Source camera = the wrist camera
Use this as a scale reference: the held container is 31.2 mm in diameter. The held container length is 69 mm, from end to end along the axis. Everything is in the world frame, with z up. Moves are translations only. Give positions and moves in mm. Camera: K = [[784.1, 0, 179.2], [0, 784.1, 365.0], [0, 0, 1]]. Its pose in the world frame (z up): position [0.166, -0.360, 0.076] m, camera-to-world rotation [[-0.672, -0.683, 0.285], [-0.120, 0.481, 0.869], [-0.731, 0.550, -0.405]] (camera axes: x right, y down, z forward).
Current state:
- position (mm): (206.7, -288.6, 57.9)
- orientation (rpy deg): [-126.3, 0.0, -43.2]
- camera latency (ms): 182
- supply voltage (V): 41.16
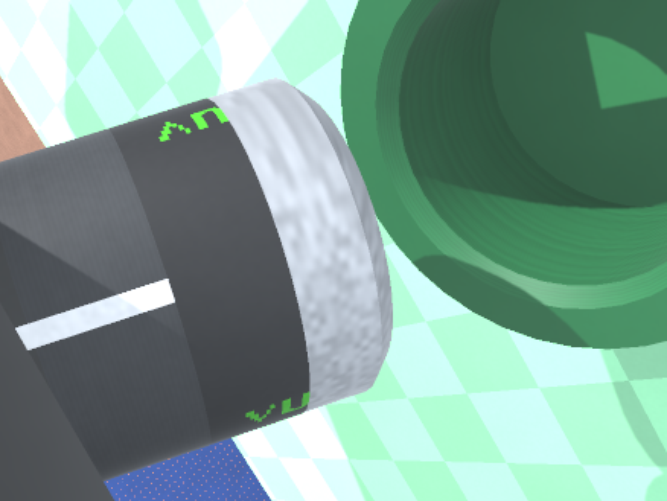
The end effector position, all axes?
(206.7, -288.6, 57.9)
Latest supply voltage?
41.16 V
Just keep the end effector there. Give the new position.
(206.7, -288.6, 57.9)
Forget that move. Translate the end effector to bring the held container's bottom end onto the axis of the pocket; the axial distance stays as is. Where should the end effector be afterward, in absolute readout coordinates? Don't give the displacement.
(199.1, -296.3, 57.9)
